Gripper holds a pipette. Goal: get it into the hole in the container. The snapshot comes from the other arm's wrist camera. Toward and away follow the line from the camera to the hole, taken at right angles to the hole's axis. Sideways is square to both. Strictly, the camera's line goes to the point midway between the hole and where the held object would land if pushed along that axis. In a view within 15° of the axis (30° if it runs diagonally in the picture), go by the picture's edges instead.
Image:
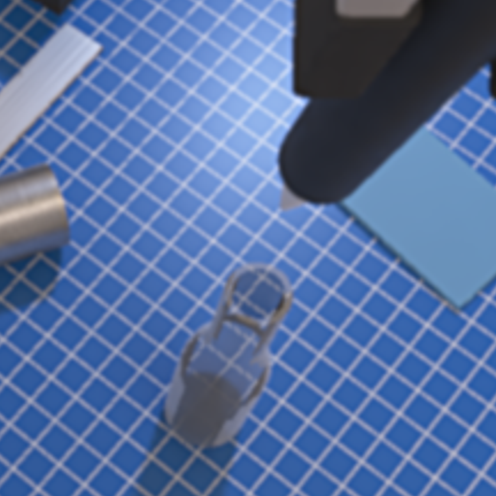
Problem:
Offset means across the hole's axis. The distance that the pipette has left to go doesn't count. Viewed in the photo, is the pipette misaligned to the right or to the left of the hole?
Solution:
Left

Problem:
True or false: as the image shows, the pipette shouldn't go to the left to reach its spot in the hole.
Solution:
True

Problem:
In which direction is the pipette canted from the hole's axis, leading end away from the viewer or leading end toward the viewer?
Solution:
Away

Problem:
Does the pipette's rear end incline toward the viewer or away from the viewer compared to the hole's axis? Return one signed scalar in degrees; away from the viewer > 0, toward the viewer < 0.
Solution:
-13

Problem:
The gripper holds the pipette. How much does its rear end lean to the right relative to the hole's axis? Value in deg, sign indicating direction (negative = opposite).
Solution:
6

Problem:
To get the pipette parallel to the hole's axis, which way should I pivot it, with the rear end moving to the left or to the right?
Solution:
Left

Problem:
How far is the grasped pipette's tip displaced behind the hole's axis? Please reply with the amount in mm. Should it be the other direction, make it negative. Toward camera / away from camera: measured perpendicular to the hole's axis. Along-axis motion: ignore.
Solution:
2.3

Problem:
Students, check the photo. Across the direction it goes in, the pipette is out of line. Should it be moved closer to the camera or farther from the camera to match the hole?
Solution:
Closer

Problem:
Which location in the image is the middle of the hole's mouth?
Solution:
[258, 293]

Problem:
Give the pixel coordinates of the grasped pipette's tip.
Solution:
[285, 205]

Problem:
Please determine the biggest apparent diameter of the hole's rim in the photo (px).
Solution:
55

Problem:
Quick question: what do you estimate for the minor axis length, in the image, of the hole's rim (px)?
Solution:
49

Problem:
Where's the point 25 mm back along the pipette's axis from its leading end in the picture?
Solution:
[319, 163]

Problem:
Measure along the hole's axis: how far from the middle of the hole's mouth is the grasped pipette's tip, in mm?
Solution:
33.9 mm

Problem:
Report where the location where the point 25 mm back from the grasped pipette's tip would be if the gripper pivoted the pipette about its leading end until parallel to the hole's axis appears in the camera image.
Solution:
[318, 130]

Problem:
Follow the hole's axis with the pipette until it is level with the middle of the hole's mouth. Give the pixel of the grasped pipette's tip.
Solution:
[251, 280]

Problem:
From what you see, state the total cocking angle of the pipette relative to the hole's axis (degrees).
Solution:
14
